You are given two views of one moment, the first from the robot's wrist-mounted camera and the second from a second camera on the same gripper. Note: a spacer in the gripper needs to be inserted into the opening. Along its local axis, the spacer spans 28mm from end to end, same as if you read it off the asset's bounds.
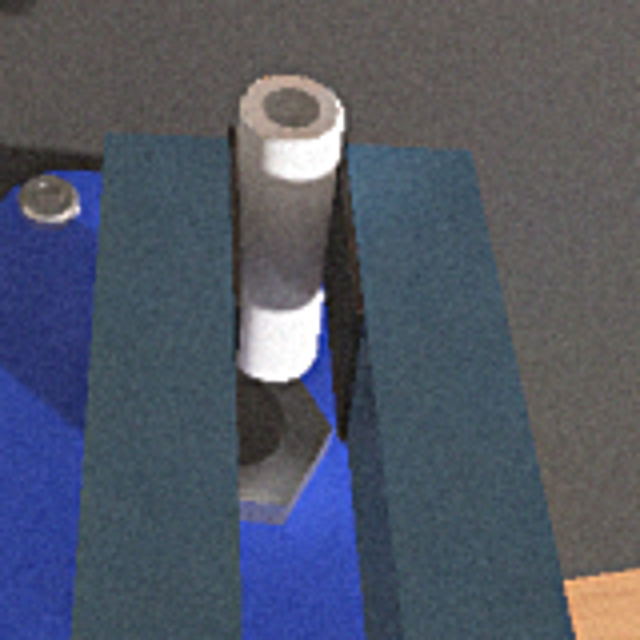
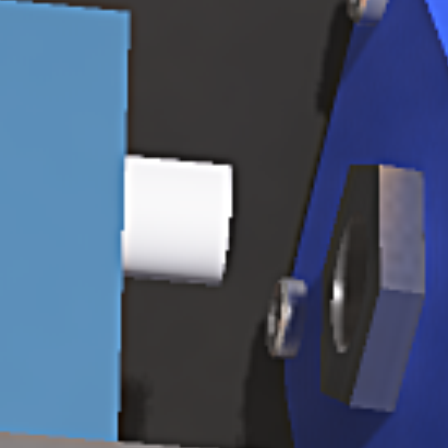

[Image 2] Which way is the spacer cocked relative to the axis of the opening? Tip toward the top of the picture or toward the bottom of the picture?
Up
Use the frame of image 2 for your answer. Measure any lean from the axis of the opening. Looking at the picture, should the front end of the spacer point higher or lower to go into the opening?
lower
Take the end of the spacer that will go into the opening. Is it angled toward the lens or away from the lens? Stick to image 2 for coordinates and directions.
Toward the lens
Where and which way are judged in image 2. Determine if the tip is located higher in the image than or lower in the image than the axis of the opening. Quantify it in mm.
Higher, 2 mm
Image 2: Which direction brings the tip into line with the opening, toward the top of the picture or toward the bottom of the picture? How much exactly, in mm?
Down, 2 mm
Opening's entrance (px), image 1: (233, 417)
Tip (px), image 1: (269, 341)
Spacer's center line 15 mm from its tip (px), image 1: (280, 221)
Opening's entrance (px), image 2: (349, 280)
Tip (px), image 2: (223, 225)
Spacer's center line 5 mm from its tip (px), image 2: (151, 218)
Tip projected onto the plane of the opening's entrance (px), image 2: (352, 243)
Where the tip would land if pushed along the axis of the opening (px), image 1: (254, 403)
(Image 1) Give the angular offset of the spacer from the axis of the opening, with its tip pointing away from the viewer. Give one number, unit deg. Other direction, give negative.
-1
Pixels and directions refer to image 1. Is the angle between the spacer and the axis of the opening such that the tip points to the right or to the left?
Right
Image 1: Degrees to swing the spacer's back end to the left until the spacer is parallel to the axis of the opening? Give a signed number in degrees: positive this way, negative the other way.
-5
